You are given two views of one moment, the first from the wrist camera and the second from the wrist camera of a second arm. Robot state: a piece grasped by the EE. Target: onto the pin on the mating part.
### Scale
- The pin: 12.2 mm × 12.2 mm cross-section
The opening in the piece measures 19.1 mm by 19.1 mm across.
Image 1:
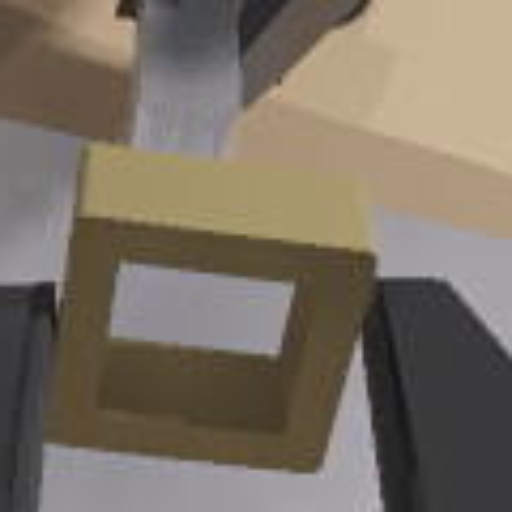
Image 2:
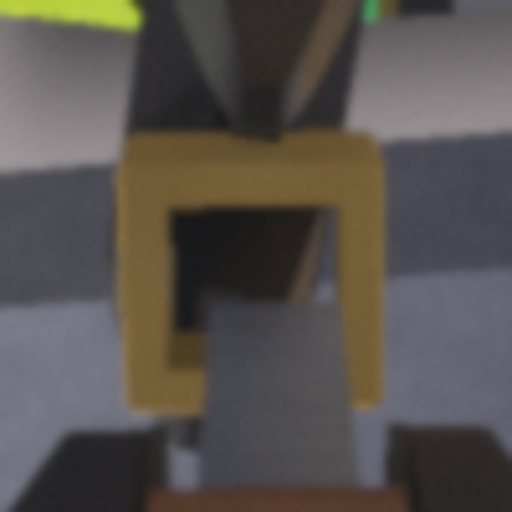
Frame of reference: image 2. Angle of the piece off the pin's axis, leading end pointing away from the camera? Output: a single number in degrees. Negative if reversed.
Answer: 0

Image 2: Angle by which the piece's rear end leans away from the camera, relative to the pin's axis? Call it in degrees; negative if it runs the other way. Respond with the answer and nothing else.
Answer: 0

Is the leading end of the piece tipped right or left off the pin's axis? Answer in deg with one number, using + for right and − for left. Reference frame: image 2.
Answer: 0

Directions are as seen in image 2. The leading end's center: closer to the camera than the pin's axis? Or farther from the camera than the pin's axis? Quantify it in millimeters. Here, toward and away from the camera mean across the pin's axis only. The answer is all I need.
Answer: farther, 2.0 mm

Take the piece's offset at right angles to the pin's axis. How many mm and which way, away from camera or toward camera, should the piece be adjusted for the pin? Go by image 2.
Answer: 2.0 mm toward the camera.

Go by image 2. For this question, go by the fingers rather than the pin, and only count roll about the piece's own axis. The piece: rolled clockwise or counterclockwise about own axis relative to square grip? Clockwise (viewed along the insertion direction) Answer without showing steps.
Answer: clockwise
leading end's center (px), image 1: (204, 274)
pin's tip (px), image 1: (183, 159)
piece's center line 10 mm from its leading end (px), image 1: (204, 334)
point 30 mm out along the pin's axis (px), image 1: (182, 315)
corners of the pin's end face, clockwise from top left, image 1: (152, 123), (224, 133), (213, 194), (142, 185)
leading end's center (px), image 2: (252, 289)
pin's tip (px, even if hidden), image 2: (276, 355)
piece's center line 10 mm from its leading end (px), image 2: (252, 261)
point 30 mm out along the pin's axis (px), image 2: (275, 261)
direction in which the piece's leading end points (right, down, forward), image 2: [0.00, 0.32, -0.95]
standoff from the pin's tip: 26.0 mm
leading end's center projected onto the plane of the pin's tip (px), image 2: (250, 374)
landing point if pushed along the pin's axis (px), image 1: (202, 143)
